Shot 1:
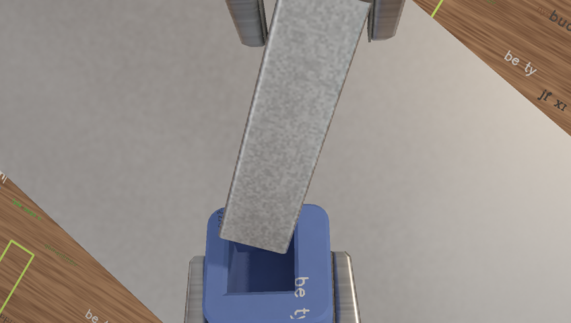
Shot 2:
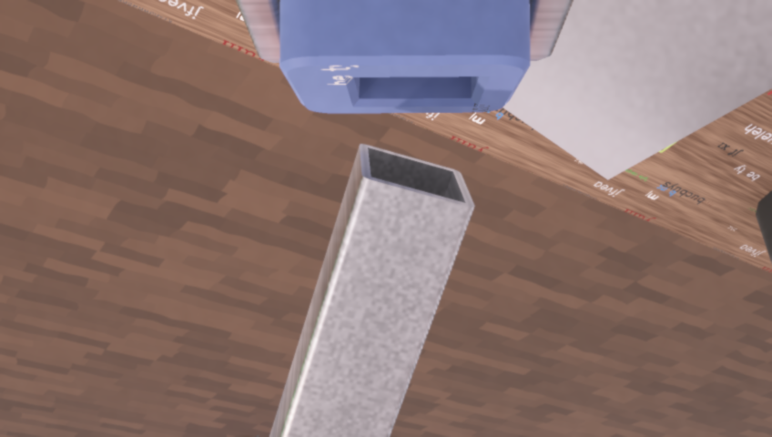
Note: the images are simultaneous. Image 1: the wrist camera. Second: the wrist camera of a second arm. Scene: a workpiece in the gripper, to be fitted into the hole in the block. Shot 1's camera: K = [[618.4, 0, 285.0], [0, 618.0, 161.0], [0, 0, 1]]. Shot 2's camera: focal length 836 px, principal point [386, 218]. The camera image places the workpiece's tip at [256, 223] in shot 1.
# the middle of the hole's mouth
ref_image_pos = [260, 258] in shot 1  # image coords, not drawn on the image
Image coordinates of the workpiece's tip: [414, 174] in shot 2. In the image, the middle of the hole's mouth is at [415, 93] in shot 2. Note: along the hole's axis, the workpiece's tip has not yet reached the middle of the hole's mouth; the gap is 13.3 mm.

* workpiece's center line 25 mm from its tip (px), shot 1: [276, 155]
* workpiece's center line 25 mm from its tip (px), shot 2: [373, 295]
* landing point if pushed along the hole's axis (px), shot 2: [414, 100]
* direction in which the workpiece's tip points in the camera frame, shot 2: [0.30, -0.89, -0.34]
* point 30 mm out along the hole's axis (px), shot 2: [416, 268]
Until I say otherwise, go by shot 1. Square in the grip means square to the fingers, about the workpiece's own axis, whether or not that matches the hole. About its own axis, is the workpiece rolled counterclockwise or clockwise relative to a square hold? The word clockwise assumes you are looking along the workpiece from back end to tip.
clockwise
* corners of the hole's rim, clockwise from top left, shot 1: [228, 228], [293, 226], [294, 289], [226, 291]
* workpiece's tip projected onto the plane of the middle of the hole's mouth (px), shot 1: [261, 241]
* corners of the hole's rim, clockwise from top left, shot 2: [352, 79], [481, 78], [471, 105], [359, 105]
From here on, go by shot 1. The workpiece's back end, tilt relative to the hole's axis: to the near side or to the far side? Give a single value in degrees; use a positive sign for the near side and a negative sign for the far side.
-19
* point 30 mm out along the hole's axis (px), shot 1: [248, 216]
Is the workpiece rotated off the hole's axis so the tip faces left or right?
left
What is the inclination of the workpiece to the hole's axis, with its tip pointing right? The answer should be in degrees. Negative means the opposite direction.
-24
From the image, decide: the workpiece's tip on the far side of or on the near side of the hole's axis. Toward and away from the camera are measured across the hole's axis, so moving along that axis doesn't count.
far side
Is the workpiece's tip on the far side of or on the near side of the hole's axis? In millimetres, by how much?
far side, 5.4 mm
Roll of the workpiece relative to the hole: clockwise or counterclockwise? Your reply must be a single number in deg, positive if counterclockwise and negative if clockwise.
-8
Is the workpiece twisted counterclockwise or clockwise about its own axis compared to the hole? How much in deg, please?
clockwise, 8°
